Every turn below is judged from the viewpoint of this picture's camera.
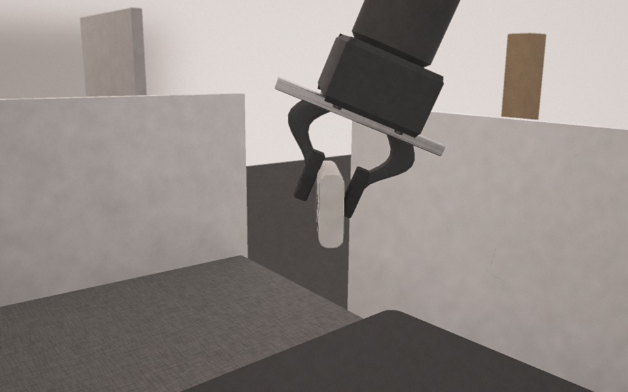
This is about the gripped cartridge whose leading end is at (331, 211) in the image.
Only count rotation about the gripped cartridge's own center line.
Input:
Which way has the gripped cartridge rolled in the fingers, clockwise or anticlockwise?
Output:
anticlockwise
